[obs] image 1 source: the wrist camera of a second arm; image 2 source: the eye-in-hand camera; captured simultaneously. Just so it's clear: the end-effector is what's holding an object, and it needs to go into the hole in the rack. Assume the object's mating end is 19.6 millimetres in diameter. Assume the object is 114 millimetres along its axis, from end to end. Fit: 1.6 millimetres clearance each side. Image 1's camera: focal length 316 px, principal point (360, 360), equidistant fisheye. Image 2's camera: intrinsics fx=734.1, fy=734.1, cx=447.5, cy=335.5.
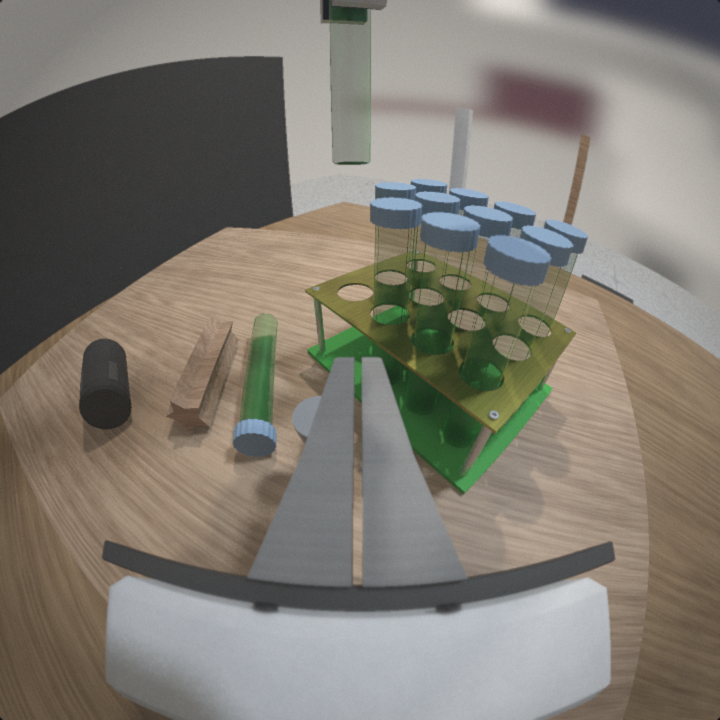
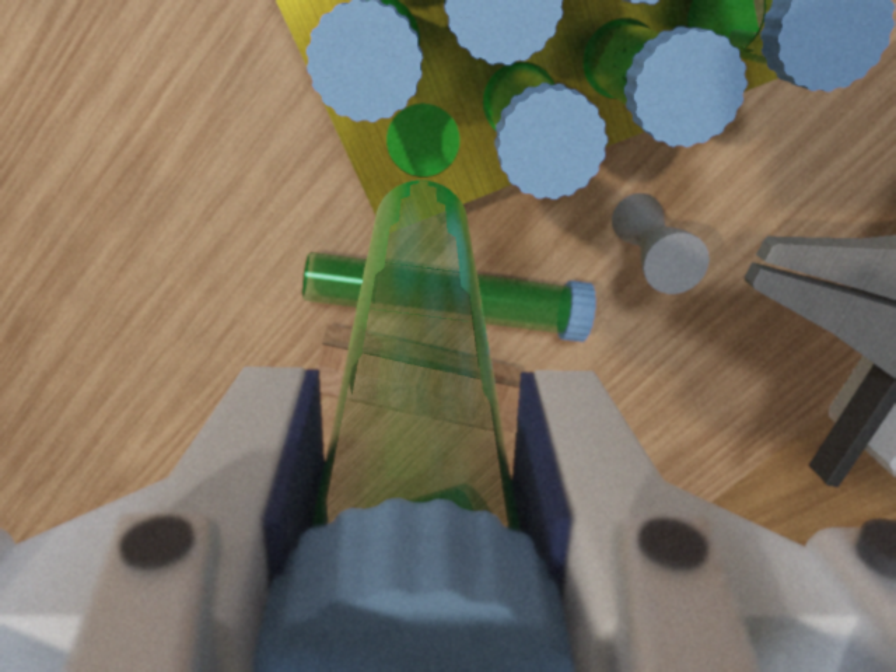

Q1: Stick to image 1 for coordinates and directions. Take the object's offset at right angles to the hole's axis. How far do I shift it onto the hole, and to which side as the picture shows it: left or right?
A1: 1.0 mm to the right
